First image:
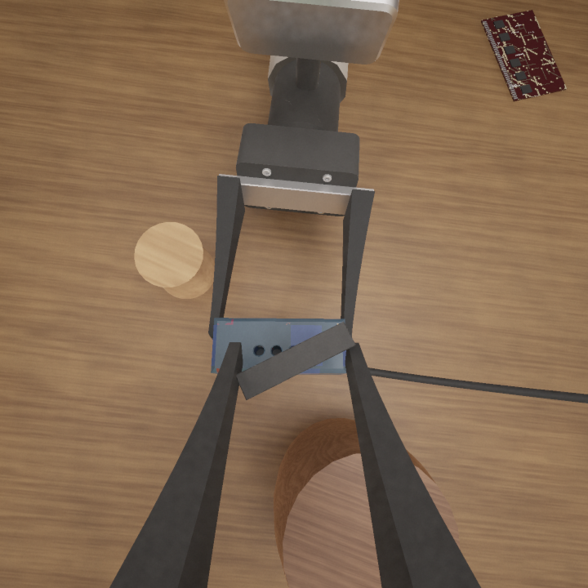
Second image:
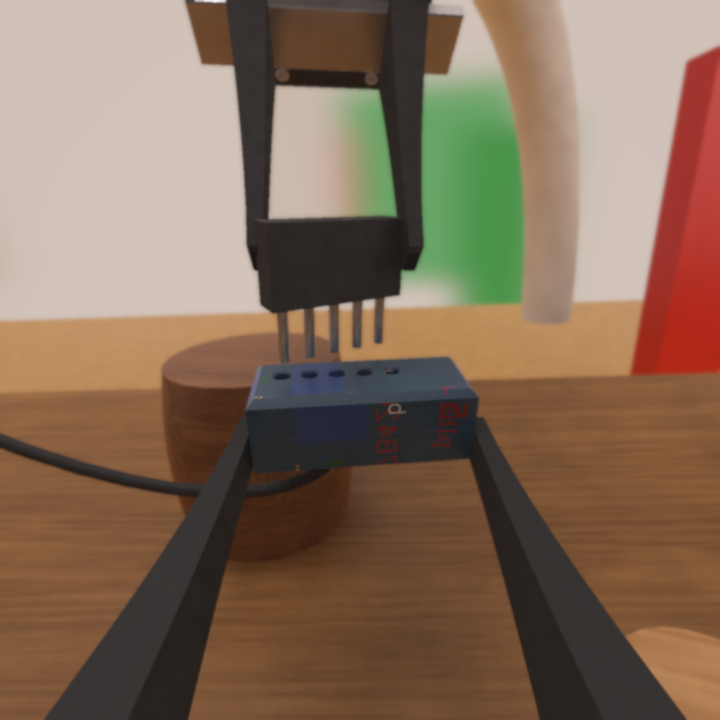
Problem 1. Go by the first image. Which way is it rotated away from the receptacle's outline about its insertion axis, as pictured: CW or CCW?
CCW

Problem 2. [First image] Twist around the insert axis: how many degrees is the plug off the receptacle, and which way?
26°, counterclockwise

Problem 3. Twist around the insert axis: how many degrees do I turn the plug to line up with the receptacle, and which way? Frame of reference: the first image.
26°, clockwise

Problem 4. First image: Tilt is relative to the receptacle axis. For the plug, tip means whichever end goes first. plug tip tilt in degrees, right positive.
2

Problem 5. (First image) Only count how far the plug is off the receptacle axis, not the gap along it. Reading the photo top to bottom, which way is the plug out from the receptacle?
Toward the bottom

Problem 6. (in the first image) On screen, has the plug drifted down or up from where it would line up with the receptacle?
Down

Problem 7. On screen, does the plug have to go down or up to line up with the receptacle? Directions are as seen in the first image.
Up

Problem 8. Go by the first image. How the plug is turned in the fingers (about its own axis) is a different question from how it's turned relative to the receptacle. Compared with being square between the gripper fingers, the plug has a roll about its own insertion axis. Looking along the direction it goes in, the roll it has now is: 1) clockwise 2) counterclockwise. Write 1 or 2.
2
